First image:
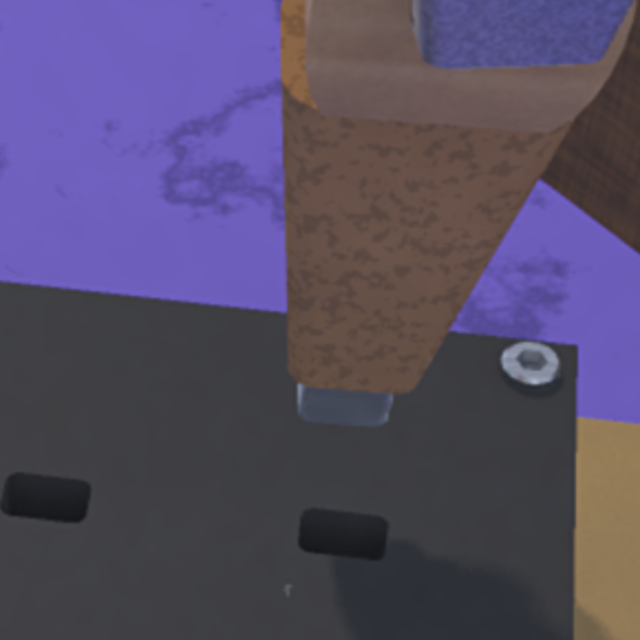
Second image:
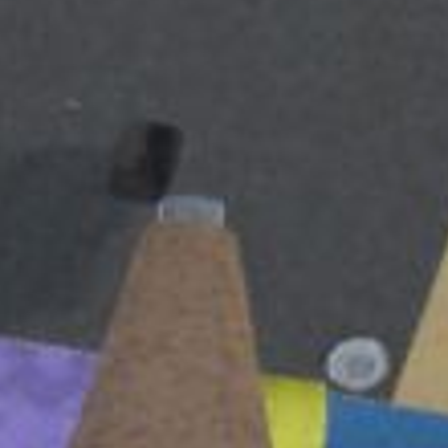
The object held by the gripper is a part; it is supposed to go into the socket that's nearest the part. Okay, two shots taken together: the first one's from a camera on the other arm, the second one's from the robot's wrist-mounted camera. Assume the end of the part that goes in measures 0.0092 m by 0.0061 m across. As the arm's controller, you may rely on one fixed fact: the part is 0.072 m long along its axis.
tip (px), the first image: (341, 402)
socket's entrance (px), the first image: (343, 534)
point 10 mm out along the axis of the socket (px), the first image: (353, 470)
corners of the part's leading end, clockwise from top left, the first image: (299, 377), (383, 384), (384, 427), (299, 421)
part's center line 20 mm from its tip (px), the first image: (375, 267)
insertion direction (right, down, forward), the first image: [0.00, 0.63, 0.78]
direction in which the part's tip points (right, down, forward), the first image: [-0.05, 0.56, 0.83]
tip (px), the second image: (188, 235)
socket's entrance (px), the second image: (144, 162)
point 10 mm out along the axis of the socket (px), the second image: (145, 214)
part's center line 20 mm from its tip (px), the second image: (175, 367)
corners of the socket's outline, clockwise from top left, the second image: (123, 116), (186, 128), (165, 207), (104, 196)
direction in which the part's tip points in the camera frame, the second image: [0.10, -0.61, 0.79]
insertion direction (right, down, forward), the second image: [0.01, -0.57, 0.82]
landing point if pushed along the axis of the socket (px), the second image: (183, 150)
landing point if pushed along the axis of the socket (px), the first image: (326, 507)
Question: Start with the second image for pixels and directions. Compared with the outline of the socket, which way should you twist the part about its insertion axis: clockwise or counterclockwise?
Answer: Twist it clockwise.
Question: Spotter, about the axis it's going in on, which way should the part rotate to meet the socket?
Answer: Clockwise
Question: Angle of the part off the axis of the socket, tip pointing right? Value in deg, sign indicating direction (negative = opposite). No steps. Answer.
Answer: 5
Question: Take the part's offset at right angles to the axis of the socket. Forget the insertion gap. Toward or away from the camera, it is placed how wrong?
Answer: Too much toward the camera
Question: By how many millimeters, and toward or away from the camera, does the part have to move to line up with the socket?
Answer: 1.2 mm away from the camera.
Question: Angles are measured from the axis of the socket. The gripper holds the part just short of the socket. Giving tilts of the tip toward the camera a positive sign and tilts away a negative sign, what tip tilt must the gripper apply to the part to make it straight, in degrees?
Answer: -2°
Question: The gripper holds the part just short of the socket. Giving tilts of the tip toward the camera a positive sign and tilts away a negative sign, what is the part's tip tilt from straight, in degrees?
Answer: +2°
